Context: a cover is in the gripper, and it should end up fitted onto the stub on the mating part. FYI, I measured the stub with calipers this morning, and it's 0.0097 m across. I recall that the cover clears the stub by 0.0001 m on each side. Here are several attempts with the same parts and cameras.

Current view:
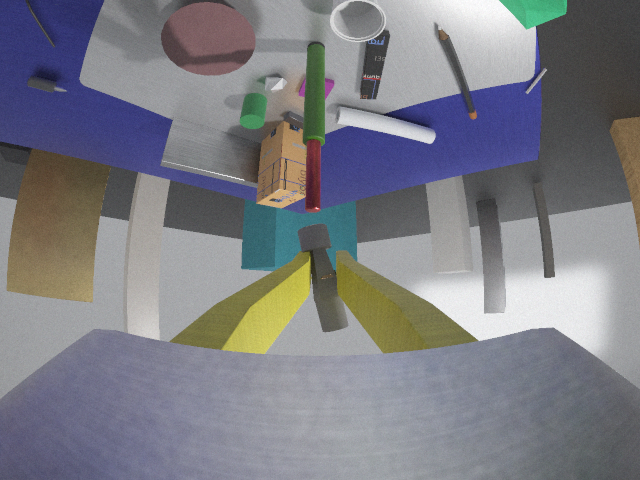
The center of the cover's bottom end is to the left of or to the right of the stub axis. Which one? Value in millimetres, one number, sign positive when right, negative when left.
-0.5
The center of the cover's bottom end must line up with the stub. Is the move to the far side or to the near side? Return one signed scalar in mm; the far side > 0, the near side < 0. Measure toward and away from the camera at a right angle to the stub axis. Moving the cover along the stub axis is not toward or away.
4.3
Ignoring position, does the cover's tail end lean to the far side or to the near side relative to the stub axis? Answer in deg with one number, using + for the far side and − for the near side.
-2
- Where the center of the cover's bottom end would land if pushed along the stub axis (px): (312, 208)
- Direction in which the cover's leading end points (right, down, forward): [-0.23, -0.95, 0.20]
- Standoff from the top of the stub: 12.3 mm

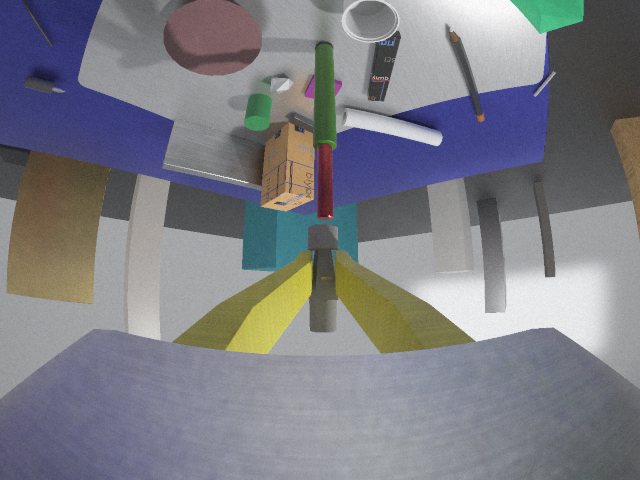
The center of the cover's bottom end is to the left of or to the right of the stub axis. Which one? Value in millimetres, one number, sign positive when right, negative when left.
-1.5
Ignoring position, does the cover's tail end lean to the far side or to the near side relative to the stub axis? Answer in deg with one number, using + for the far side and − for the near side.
0
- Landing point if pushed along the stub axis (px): (322, 218)
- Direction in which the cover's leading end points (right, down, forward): [0.00, -0.98, 0.19]
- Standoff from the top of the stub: 5.6 mm

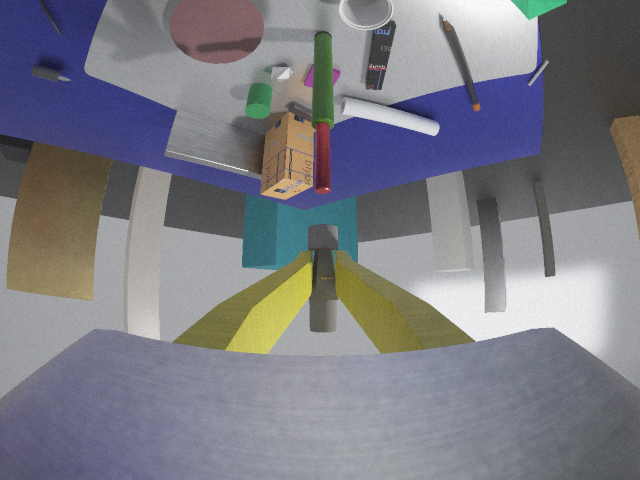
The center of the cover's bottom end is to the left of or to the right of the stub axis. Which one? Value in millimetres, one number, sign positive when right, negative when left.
0.0
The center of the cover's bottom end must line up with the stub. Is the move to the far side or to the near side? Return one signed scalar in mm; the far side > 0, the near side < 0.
0.0
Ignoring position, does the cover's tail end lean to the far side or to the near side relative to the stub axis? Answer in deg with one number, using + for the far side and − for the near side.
0
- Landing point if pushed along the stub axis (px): (322, 191)
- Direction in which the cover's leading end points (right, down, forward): [0.00, -0.98, 0.19]
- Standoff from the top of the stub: 22.6 mm

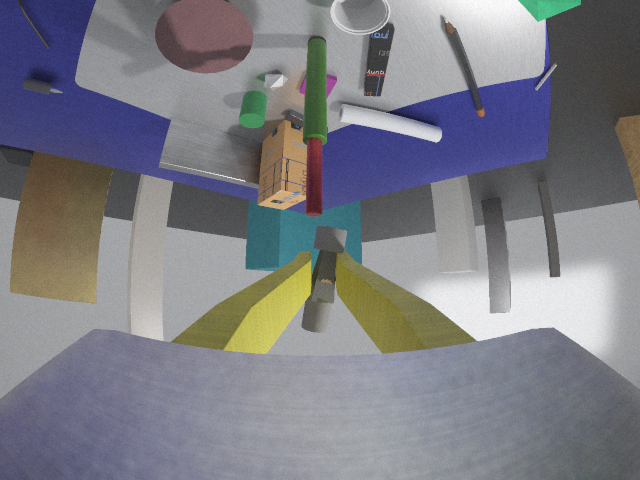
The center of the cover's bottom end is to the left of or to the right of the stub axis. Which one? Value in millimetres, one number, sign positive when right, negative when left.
10.5
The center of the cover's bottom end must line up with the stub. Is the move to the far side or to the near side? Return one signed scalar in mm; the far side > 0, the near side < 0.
-2.1
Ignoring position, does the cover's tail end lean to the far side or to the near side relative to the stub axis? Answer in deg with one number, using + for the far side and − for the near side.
8
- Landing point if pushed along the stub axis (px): (332, 215)
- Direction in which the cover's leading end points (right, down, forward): [0.18, -0.98, 0.05]
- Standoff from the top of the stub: 7.6 mm

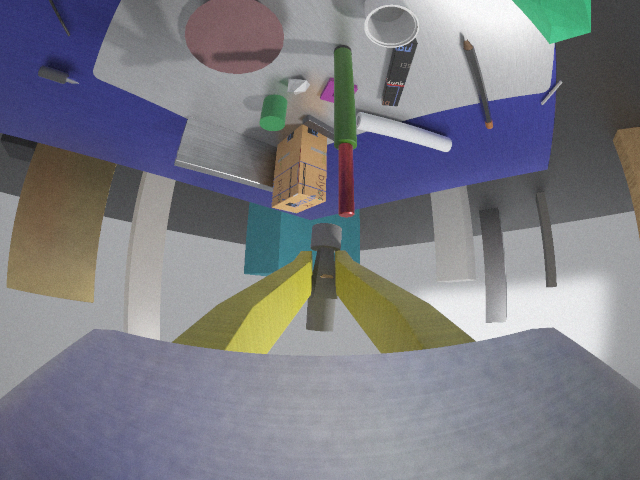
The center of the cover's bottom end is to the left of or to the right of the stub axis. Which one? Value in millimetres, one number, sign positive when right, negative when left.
-11.6
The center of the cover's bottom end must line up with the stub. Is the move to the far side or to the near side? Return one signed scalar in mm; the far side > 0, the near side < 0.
-0.1
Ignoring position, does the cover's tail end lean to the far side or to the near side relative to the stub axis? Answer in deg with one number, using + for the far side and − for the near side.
-4
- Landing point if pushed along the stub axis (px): (327, 215)
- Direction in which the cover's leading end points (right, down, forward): [0.07, -0.96, 0.28]
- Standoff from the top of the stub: 7.9 mm

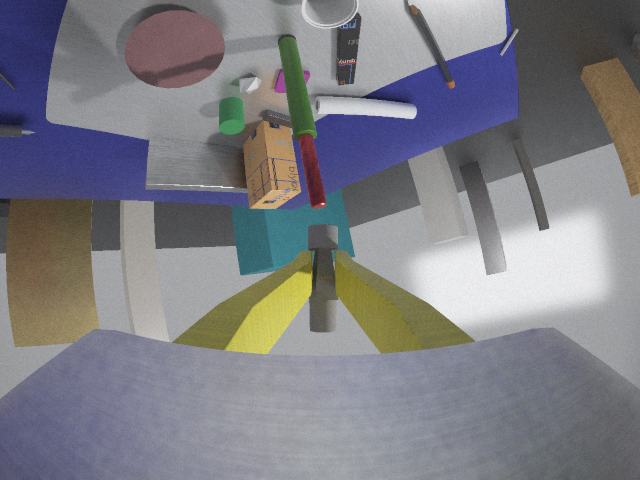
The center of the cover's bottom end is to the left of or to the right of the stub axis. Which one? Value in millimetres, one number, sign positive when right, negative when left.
-0.1
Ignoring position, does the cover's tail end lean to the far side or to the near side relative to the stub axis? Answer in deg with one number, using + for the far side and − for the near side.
-3
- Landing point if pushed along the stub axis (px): (318, 206)
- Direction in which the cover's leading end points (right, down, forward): [0.00, -0.98, 0.19]
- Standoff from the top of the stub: 12.8 mm

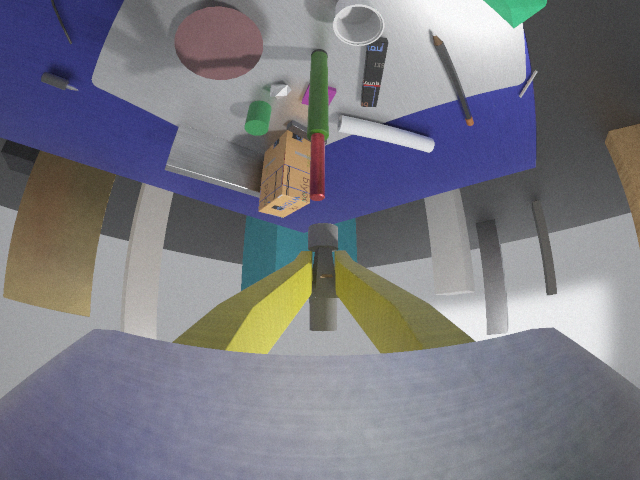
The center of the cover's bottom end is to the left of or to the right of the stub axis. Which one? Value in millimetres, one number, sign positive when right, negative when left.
3.7
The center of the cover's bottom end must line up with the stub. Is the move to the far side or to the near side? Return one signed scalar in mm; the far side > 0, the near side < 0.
-1.0
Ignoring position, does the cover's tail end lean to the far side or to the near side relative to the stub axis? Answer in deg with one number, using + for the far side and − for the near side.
0
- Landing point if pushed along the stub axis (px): (323, 198)
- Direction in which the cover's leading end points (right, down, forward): [0.00, -0.96, 0.29]
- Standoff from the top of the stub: 19.1 mm

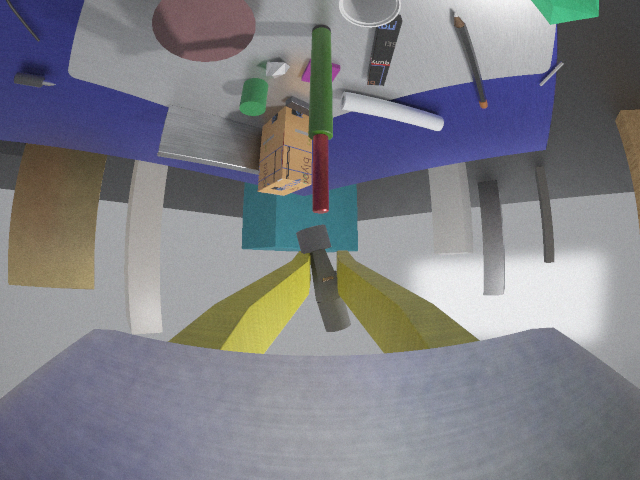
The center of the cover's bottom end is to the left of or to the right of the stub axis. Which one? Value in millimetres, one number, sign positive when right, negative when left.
-5.8
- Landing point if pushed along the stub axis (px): (310, 212)
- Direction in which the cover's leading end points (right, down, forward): [-0.27, -0.96, 0.09]
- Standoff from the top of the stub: 10.0 mm
